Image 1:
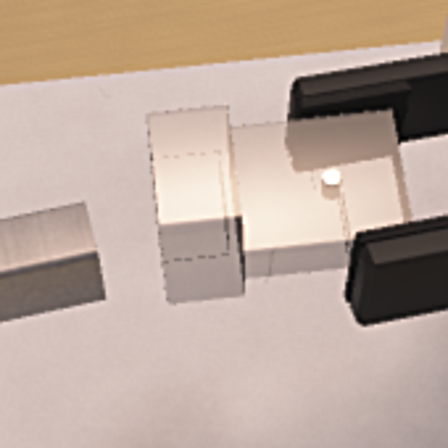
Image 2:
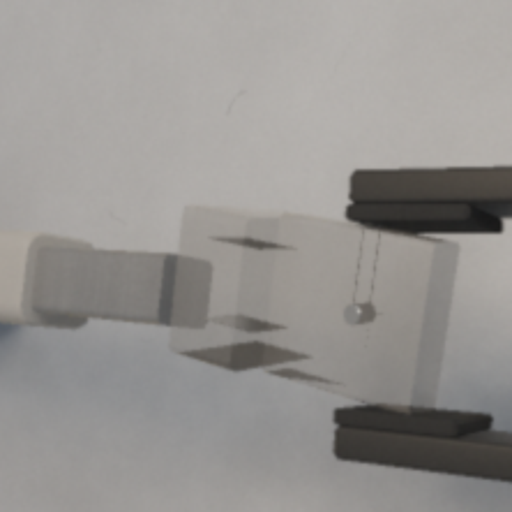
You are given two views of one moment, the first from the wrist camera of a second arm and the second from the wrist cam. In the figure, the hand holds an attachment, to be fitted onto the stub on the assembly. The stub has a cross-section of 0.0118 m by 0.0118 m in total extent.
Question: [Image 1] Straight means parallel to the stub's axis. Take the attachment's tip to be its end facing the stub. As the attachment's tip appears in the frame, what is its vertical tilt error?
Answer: Tip tilted up
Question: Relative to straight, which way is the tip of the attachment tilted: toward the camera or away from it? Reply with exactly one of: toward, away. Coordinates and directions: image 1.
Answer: away
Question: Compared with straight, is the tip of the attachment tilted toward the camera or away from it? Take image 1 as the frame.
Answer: The tip is tilted 5° away from the camera.
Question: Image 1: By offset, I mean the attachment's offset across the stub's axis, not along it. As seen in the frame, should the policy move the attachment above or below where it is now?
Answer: Below
